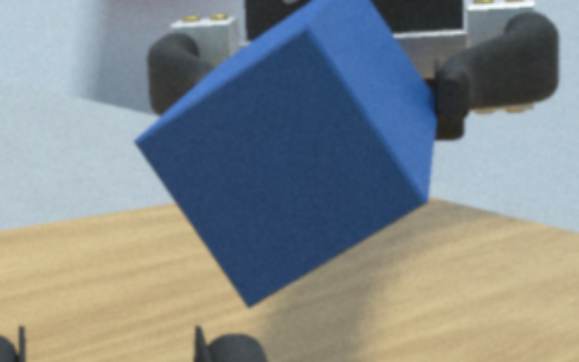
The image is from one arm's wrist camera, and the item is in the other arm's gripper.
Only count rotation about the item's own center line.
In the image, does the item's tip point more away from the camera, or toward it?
toward

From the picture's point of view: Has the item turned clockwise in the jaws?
no

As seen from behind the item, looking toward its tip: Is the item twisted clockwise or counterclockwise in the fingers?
clockwise

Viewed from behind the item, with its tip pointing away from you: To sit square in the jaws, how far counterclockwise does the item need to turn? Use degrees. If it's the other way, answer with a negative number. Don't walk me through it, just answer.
31

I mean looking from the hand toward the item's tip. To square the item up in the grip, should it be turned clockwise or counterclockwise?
counterclockwise
